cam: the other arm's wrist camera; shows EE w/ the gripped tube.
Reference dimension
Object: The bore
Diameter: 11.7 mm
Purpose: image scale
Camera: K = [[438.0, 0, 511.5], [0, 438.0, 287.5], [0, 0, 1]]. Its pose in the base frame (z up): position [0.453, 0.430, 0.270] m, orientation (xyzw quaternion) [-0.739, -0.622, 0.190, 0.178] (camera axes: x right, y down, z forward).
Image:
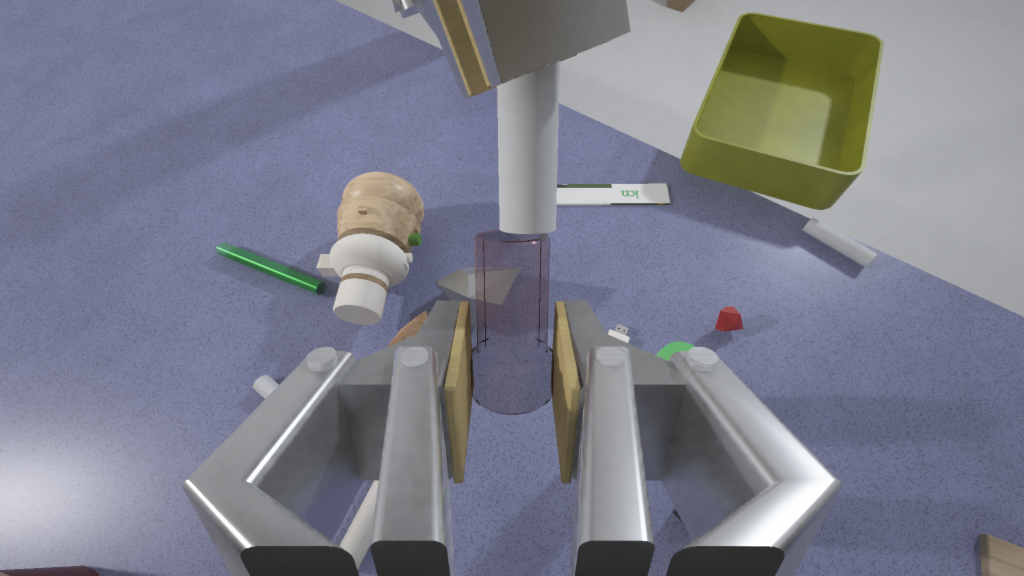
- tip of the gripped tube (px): (527, 228)
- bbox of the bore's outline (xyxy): [483, 230, 541, 241]
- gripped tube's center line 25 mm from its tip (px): (528, 90)
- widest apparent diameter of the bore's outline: 58 px
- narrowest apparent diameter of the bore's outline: 11 px
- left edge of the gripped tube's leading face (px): (499, 228)
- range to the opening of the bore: 8.8 cm
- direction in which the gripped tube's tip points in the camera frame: [0.01, 0.95, 0.31]
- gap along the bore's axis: 1.4 mm
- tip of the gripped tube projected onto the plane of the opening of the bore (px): (527, 236)
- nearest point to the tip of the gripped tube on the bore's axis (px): (512, 228)
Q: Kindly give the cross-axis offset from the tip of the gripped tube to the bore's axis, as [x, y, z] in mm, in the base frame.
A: [-0.9, -3.0, -0.2]
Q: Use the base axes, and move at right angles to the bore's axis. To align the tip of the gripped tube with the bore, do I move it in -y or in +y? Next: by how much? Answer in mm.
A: -y, 3.0 mm
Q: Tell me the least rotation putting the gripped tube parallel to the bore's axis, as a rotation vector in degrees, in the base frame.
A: [0, 0, 0]
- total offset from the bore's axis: 3.1 mm
